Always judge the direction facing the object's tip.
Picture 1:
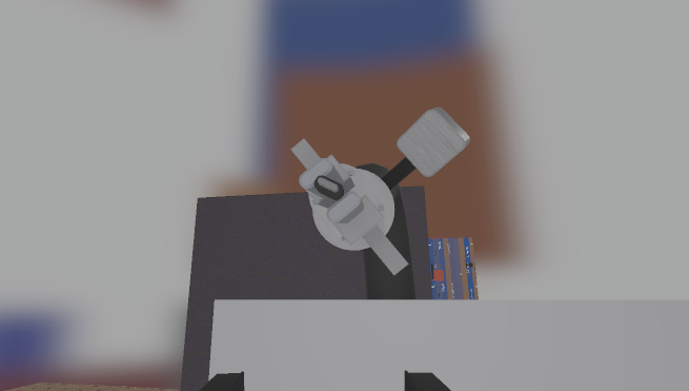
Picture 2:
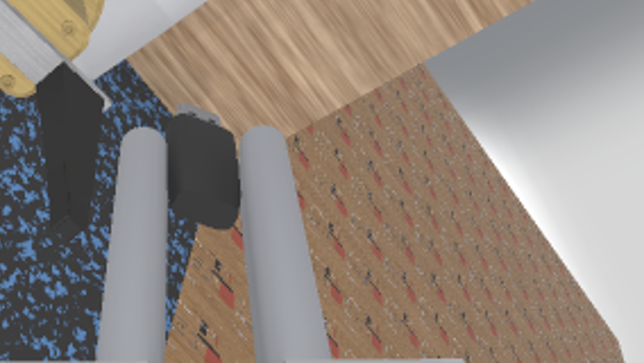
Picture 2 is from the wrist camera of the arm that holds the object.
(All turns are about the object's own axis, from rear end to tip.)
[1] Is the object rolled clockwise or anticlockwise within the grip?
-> anticlockwise

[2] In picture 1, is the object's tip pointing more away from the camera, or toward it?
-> toward
